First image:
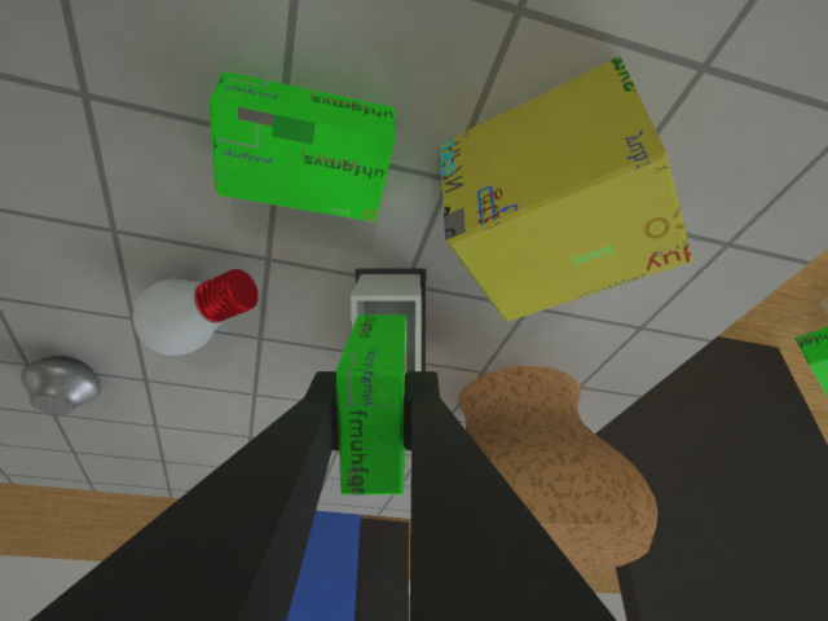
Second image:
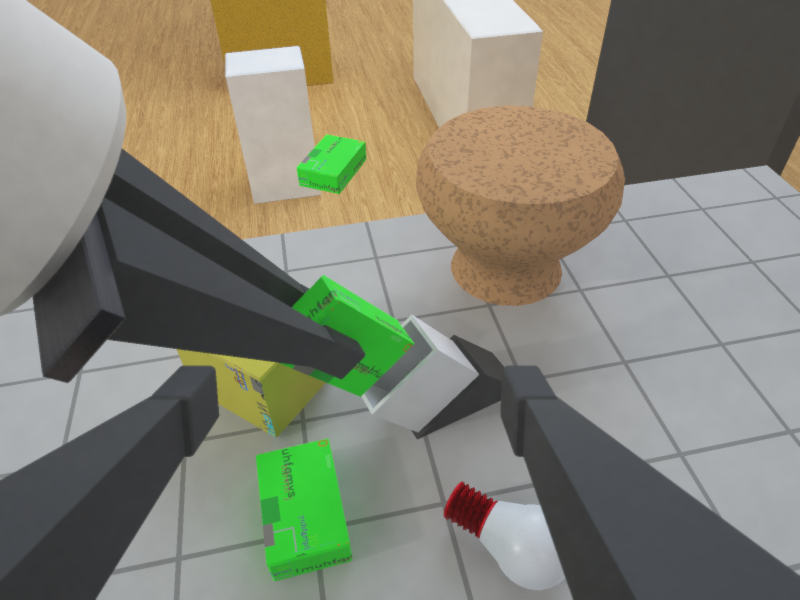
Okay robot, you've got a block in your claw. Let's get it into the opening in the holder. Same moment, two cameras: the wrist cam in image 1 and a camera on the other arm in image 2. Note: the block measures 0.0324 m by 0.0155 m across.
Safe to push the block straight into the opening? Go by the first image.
Yes. It's lined up and straight, so guide it straight in.
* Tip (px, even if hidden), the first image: [382, 362]
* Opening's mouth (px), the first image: [386, 352]
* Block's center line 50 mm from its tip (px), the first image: [370, 435]
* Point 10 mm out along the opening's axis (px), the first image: [385, 362]
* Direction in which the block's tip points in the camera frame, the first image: [0.00, -0.25, 0.97]
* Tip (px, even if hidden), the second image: [380, 358]
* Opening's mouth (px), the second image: [392, 363]
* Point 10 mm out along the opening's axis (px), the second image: [378, 357]
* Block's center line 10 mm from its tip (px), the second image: [366, 351]
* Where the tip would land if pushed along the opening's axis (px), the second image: [392, 365]
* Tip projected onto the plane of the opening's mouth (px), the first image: [384, 352]
